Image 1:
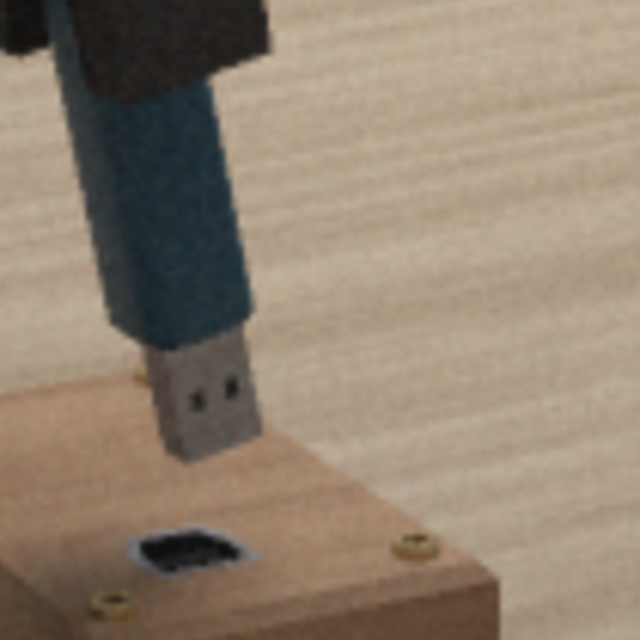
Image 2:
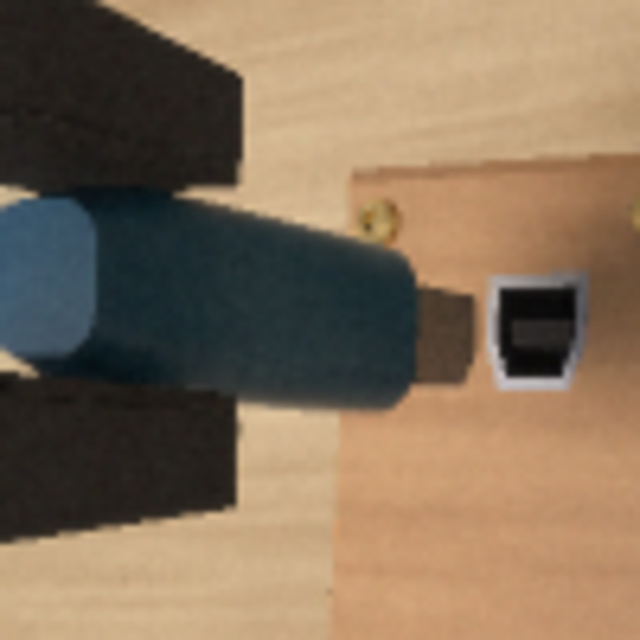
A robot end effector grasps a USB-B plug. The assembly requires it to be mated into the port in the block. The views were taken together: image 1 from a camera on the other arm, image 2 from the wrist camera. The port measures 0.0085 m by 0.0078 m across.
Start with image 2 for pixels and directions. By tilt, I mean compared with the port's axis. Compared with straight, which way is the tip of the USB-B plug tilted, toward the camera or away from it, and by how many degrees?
Away from the camera, 11°
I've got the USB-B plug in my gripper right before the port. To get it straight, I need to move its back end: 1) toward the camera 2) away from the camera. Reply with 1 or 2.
2
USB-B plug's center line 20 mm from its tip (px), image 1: (165, 237)
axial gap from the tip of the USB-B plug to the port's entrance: 9.4 mm
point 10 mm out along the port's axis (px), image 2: (460, 319)
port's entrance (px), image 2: (535, 332)
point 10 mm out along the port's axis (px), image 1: (185, 446)
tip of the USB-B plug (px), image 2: (435, 342)
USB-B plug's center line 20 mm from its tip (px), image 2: (298, 320)
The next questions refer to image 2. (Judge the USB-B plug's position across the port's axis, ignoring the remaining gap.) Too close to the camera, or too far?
Too far.
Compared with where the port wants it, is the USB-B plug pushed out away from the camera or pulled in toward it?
Pushed out
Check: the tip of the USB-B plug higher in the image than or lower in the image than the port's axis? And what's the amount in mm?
lower, 2.2 mm
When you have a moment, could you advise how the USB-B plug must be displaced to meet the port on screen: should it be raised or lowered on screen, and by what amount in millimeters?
Raised, 2.2 mm
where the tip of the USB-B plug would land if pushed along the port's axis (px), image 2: (507, 353)
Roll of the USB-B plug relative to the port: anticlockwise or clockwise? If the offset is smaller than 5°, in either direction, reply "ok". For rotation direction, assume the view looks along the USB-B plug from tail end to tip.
ok
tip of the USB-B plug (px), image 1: (206, 440)
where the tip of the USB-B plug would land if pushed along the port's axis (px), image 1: (207, 538)
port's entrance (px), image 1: (186, 550)
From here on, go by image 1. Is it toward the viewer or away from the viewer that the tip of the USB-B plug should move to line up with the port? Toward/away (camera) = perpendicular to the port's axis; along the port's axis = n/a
toward
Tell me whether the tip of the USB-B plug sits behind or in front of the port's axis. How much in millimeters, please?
behind, 3.0 mm
